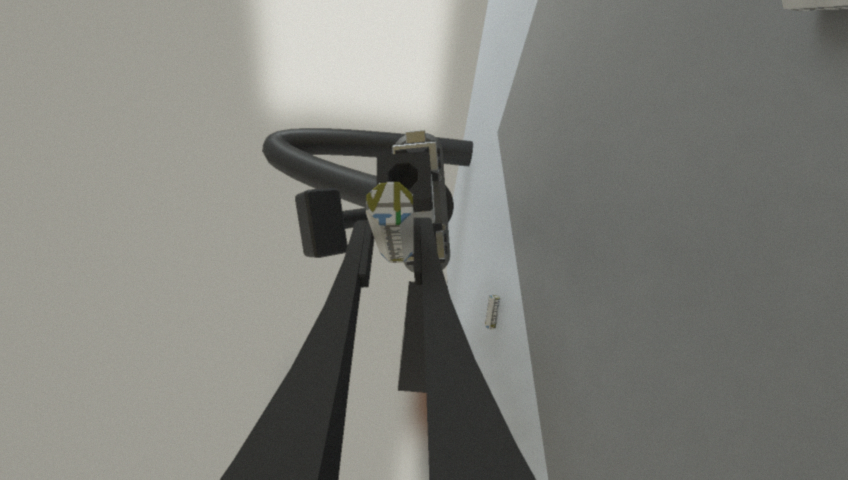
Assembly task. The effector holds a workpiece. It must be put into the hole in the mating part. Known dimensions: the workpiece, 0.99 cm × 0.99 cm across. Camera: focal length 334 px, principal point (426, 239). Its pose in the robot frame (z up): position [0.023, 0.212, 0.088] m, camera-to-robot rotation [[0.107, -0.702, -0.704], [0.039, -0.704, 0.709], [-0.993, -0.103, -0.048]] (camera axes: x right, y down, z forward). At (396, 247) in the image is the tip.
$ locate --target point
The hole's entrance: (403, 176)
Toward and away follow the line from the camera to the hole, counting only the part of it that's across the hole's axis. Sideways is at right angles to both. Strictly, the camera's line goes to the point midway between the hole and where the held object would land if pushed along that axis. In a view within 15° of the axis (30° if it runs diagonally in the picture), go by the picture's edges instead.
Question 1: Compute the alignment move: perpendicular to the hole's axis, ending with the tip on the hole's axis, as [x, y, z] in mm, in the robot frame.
[13.2, 27.7, 3.2]

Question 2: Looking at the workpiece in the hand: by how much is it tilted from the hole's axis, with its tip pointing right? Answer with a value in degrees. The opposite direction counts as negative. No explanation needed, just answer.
-6

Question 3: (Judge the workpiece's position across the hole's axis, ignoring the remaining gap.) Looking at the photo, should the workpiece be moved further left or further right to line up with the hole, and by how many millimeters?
Further right, 10.1 mm

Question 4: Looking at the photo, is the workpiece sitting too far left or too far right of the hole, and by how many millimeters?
Too far left, 10.1 mm

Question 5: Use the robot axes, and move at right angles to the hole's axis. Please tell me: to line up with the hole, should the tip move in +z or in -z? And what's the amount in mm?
+z, 3.2 mm

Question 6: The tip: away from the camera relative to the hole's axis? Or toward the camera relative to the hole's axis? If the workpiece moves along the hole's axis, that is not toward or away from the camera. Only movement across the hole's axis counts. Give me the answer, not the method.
Toward

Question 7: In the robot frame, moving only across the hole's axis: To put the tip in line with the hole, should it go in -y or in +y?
+y

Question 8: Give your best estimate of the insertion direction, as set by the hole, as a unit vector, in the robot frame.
[-0.88, 0.44, -0.16]

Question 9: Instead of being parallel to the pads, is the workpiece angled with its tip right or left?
Left

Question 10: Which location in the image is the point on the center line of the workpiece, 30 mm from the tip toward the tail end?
(389, 203)

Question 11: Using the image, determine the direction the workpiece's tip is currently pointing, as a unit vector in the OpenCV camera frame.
[-0.03, 0.33, 0.94]

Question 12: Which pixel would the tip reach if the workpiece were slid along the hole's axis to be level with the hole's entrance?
(402, 258)
